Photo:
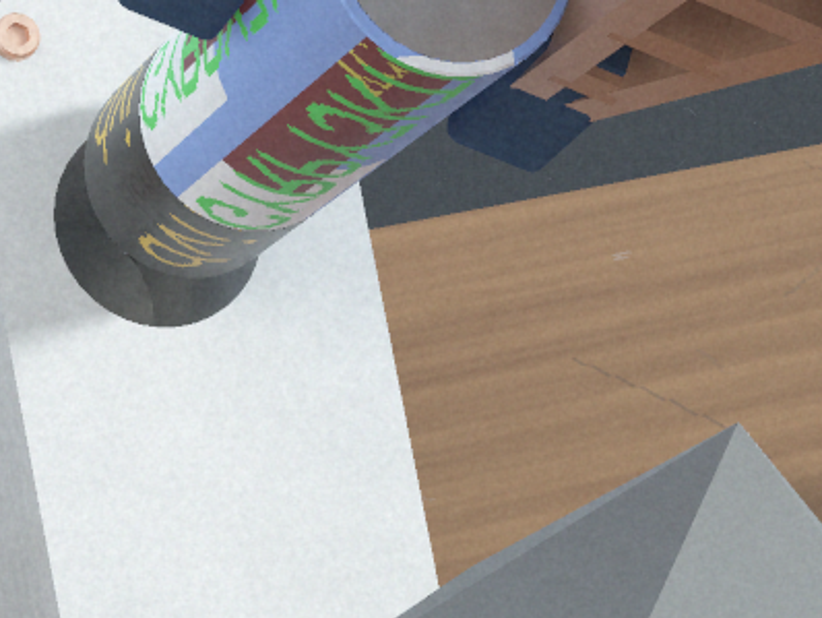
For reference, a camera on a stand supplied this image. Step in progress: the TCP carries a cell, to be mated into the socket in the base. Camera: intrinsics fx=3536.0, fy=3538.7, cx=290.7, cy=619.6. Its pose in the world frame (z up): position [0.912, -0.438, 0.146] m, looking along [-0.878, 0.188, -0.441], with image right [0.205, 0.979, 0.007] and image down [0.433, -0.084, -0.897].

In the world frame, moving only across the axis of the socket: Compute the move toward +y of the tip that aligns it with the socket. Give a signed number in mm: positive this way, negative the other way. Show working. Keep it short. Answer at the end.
Move to the right ≈ -0.5 mm, along [-0.04, 0.99, -0.17]
Move toward the bottom of the picture ≈ 2.4 mm, along [0.56, -0.11, -0.82]
y: -0.5 × 0.99 + 2.4 × -0.11 = -0.8 mm
Answer: -0.8
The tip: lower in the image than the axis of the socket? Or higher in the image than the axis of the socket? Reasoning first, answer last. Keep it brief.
Tip at (187, 173), socket at (158, 221)
Gap along the axis ≈ 7.1 mm
Pushed straight in, it lands at (164, 195)
Its miss has a component of 27.4 px toward the top of the picture
Scale that way ≈ 11.19 px/mm
Offset = 27.4 / 11.19 = 2.4 mm
Answer: higher
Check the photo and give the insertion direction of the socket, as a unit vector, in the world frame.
[-0.83, -0.13, -0.55]
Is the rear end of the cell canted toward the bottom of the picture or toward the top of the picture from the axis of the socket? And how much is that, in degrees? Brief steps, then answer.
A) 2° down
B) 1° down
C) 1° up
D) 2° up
Tip at (187, 173)
30 mm back along its center line: (294, 80)
If it were straight, that would be at (293, 69)
The difference has a component of 9.9 px toward the bottom of the picture
At about 12.55 px/mm, that's 9.9 / 12.55 = 0.8 mm
Its rear end leans asin(0.8 / 30) = 2° that way, so its tip points toward the top of the picture
Answer: A
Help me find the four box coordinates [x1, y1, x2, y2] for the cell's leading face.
[82, 68, 289, 278]
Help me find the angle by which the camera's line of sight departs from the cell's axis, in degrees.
21°
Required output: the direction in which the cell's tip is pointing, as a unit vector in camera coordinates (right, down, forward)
[-0.30, 0.12, 0.95]
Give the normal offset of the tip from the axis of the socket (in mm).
2.5 mm
